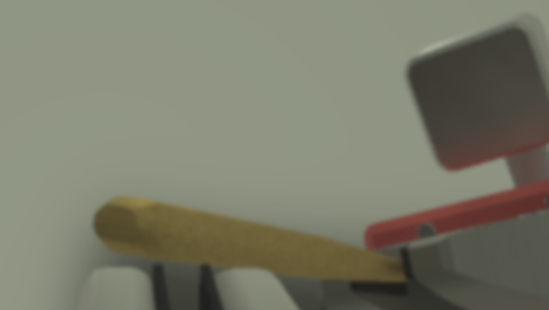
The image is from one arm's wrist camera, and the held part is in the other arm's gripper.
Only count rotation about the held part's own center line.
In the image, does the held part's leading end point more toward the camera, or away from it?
toward
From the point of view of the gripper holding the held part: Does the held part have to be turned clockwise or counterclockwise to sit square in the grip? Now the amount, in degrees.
clockwise, 21°
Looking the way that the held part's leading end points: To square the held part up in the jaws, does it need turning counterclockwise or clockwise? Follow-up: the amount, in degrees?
clockwise, 21°
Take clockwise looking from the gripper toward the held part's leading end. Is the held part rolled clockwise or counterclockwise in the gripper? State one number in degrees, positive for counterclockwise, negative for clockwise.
21
